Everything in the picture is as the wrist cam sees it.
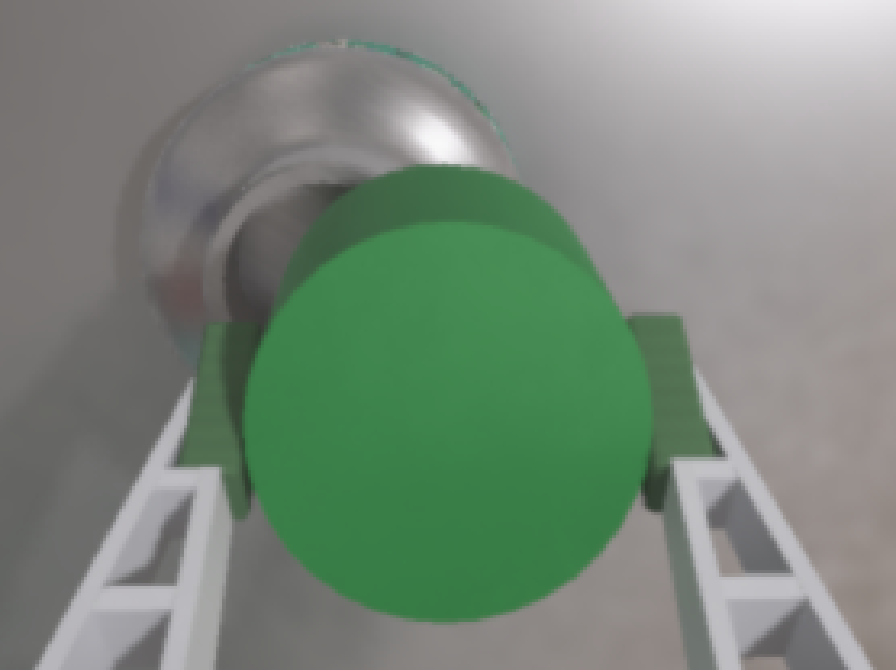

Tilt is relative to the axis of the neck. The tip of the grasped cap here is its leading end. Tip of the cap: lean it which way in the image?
Right

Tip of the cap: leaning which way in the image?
Left

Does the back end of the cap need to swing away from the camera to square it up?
No

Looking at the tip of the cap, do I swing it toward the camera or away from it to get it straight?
Away

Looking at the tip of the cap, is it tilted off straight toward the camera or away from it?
Toward

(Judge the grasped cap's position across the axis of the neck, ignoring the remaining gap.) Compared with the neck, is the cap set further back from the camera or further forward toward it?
Further forward

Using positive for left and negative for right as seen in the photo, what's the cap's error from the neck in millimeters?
-16.0 mm

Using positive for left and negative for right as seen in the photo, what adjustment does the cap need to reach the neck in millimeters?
+16.0 mm

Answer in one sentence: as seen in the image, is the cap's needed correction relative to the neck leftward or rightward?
Its needed correction is leftward.
